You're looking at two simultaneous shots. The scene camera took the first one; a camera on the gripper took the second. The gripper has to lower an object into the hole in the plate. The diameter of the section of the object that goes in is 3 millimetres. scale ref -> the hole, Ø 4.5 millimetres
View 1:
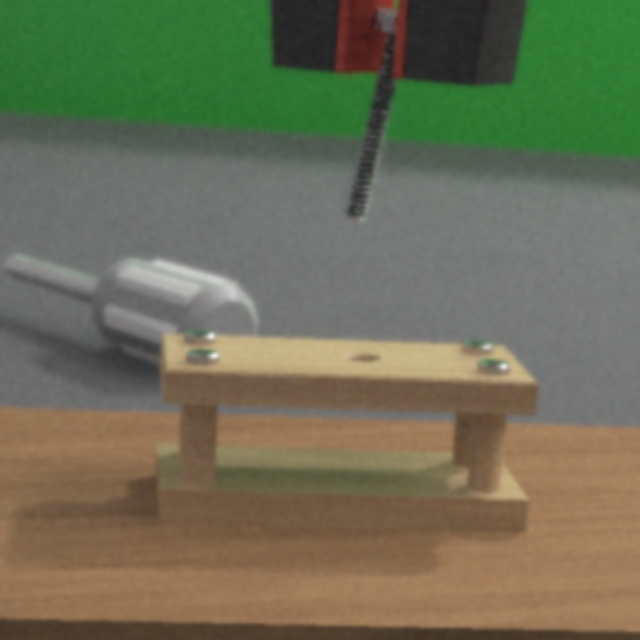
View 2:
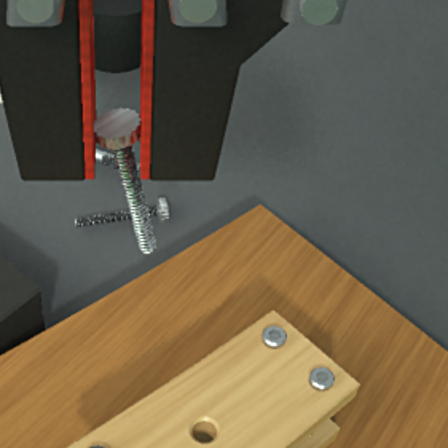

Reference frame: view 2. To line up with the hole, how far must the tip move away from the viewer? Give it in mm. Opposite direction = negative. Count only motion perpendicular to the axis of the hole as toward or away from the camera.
-20.7
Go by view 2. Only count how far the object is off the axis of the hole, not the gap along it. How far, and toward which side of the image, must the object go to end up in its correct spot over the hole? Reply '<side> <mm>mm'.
right 12.6mm
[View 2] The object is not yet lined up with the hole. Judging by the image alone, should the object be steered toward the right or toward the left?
Toward the right
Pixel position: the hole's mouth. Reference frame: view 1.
(362, 357)
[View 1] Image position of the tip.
(354, 217)
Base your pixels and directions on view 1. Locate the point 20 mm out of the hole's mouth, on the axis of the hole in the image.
(370, 221)
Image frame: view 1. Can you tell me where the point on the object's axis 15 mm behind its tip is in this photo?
(381, 106)
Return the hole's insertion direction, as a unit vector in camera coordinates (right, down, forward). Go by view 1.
[-0.06, 0.97, 0.22]
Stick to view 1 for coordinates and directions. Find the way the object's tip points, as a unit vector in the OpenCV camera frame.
[-0.22, 0.92, 0.32]
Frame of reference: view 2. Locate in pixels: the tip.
(148, 247)
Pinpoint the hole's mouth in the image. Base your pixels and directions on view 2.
(204, 430)
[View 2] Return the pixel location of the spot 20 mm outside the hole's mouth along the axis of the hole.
(215, 368)
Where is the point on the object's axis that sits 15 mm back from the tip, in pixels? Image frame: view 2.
(131, 182)
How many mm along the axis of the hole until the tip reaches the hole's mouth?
23.9 mm
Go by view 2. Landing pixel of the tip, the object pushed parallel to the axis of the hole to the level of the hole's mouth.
(145, 331)
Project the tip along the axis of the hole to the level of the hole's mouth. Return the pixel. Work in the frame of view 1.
(343, 395)
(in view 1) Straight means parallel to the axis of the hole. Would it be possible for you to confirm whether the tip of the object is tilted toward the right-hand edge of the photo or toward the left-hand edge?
It is tilted toward the left-hand edge.
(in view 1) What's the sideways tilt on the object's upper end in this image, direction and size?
Right, 9°
